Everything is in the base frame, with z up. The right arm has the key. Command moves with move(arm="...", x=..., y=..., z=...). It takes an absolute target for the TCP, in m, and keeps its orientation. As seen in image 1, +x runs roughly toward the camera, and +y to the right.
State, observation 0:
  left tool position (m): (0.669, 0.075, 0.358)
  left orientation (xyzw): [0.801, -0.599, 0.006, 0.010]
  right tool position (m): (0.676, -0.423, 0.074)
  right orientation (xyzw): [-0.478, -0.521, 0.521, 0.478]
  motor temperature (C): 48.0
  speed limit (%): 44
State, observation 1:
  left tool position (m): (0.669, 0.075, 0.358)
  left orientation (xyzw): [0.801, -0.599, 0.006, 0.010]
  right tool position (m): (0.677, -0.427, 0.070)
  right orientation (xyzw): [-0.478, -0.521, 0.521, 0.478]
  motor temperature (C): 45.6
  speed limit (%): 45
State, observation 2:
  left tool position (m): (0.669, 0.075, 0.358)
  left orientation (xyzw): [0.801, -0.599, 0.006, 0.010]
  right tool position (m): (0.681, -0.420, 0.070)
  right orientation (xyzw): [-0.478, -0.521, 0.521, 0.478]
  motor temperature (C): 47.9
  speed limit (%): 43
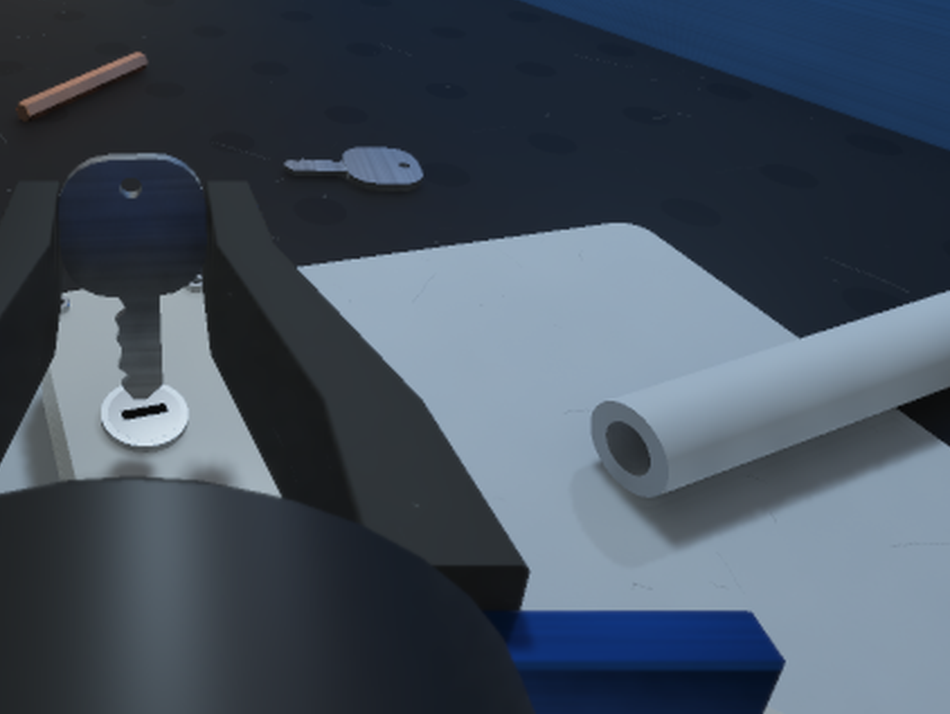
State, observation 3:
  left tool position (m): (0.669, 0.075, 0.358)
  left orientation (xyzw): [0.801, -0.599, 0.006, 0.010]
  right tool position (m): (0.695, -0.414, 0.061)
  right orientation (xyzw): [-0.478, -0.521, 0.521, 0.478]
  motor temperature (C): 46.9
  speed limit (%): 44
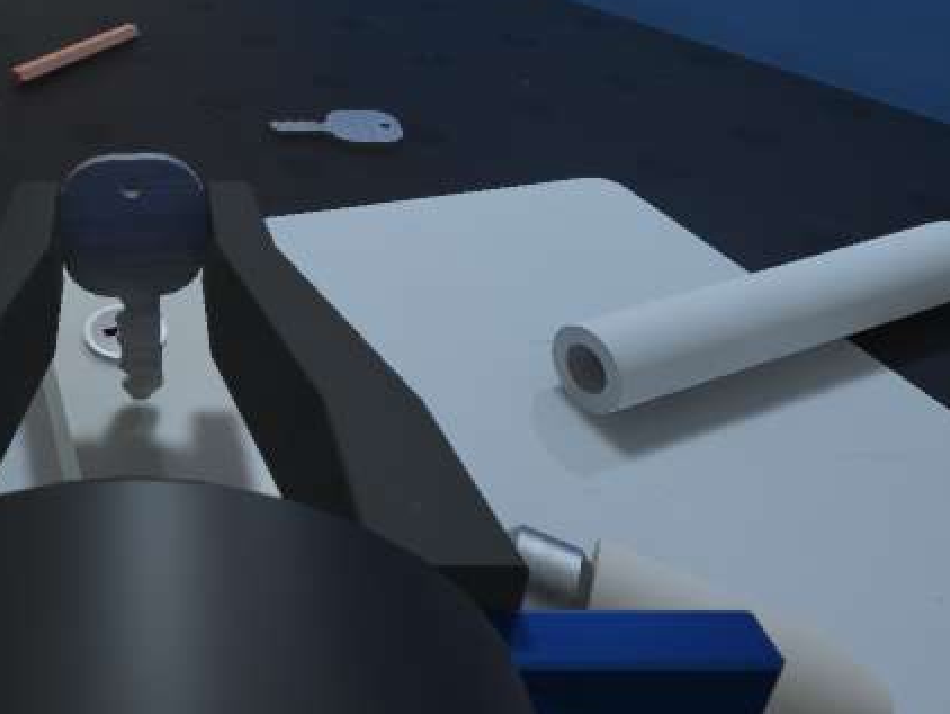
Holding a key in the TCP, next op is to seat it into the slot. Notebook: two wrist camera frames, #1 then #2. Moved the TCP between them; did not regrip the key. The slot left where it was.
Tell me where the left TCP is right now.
(0.669, 0.075, 0.358)

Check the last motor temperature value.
46.9 C

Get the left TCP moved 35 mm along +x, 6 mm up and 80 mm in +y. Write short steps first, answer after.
Now at (0.669, 0.075, 0.358)
Move by (0.035, 0.080, 0.006)
x: 0.669 + 0.035 = 0.704
y: 0.075 + 0.080 = 0.155
z: 0.358 + 0.006 = 0.364
Answer: move(arm="left", x=0.704, y=0.155, z=0.364)
